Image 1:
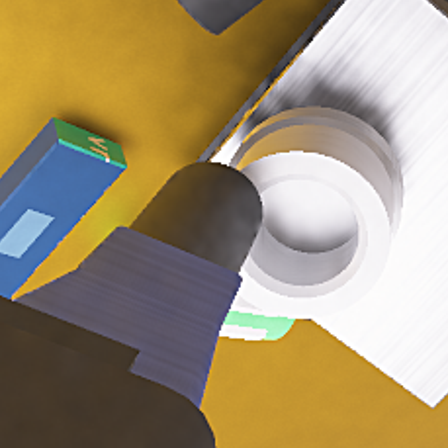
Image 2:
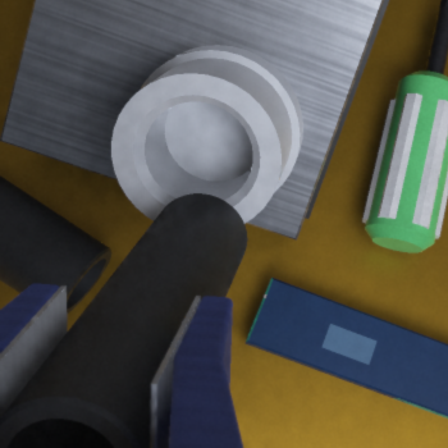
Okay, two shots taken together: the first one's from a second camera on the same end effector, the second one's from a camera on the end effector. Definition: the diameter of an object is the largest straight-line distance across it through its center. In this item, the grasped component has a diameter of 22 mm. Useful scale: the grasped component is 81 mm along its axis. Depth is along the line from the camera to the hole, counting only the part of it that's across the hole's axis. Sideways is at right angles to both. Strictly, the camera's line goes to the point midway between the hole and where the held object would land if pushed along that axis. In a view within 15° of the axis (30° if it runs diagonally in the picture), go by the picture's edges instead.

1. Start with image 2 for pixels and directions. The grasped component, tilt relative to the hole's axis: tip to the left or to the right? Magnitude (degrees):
0°
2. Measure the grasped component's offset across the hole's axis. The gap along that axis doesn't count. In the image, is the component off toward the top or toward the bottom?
Bottom
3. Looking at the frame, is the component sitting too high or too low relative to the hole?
Too low
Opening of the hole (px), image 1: [300, 237]
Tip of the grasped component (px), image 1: [211, 210]
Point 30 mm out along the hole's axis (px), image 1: [276, 305]
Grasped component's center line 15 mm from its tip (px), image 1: [192, 239]
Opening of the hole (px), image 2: [196, 156]
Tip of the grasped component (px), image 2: [201, 236]
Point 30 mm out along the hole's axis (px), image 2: [159, 201]
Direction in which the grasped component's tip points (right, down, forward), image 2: [-0.02, -0.28, 0.96]
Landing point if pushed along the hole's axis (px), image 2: [202, 235]
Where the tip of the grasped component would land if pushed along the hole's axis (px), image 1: [212, 208]
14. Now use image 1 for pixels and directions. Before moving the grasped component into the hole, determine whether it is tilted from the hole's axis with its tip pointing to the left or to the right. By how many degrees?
0°
